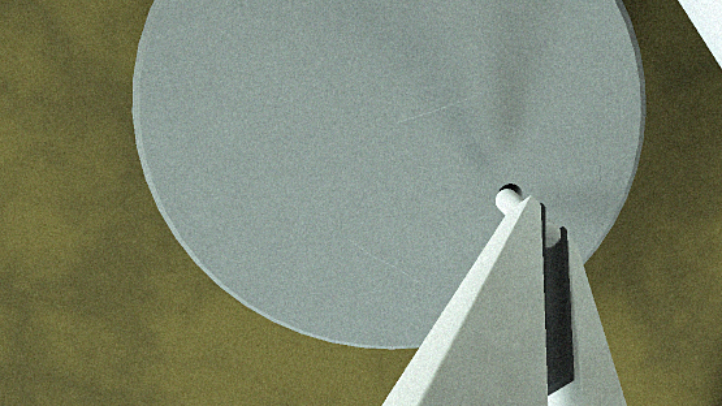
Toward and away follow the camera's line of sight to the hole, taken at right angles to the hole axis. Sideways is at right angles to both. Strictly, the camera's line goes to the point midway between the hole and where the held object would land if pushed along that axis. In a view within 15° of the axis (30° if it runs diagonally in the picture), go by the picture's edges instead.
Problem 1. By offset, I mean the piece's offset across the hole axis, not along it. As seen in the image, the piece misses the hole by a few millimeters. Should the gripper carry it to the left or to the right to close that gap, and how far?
To the right, 1 mm

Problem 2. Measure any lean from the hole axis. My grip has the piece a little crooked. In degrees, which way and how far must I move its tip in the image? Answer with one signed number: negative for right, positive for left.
-7°

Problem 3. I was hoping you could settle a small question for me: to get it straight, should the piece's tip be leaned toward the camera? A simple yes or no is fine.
Yes

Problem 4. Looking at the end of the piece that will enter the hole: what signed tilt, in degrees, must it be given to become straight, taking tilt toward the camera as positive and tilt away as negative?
6°

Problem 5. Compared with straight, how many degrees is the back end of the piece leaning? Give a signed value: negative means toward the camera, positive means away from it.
-6°

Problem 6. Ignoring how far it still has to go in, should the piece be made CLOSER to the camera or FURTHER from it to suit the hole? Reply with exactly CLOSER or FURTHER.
FURTHER

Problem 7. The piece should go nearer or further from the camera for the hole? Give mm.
Further, 2 mm.

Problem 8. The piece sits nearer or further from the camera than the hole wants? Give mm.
Nearer, 2 mm.
